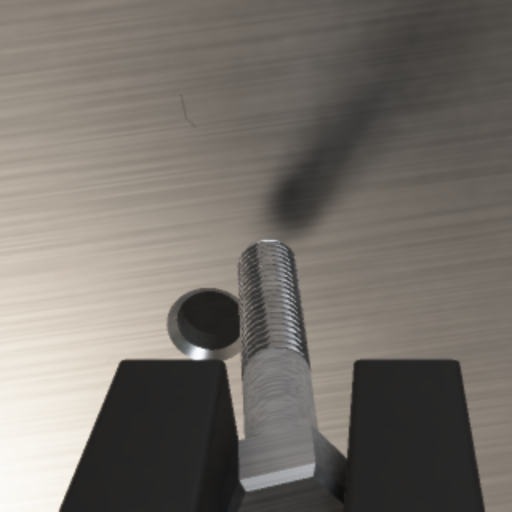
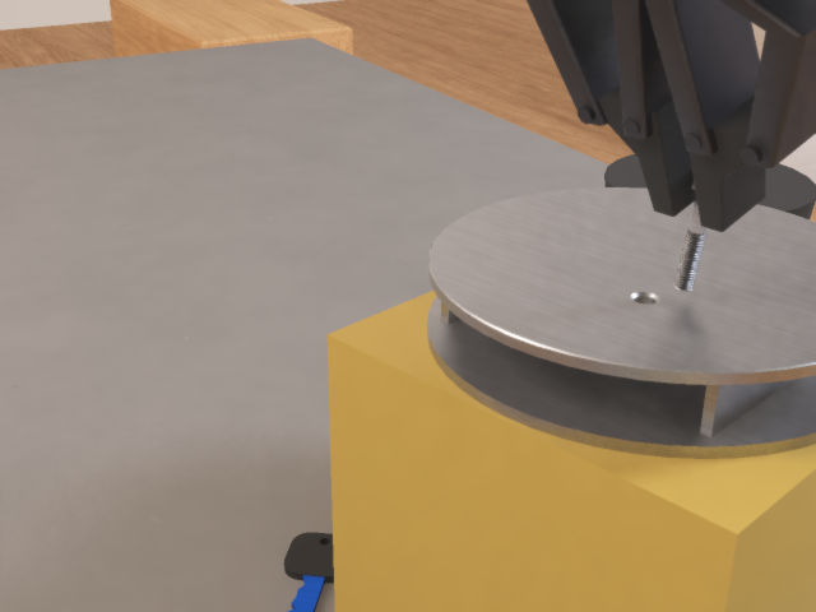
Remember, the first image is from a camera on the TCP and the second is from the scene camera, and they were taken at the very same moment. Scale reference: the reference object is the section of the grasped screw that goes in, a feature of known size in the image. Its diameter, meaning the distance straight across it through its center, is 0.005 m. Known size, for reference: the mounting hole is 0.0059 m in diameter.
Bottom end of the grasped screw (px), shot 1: x=267, y=264
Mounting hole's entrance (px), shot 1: x=209, y=325
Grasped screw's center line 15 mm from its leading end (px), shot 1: x=275, y=365
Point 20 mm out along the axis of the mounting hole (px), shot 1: x=169, y=472
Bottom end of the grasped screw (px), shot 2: x=683, y=287
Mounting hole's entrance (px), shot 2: x=645, y=298
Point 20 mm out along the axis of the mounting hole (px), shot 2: x=653, y=225
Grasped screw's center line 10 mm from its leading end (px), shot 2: x=691, y=253
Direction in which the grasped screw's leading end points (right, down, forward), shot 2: [-0.08, 0.85, 0.53]
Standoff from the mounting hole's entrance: 3 mm
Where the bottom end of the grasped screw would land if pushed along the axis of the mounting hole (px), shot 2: x=681, y=298
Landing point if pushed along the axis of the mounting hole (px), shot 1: x=270, y=246
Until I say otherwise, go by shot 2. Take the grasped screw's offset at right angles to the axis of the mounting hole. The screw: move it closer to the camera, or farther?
Closer
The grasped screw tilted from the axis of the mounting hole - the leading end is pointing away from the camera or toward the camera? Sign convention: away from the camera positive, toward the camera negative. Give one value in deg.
5
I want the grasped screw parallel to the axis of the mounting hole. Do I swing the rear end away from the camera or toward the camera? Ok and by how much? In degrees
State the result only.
5° away
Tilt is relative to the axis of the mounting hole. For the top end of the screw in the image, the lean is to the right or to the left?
right
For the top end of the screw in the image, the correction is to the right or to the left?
left
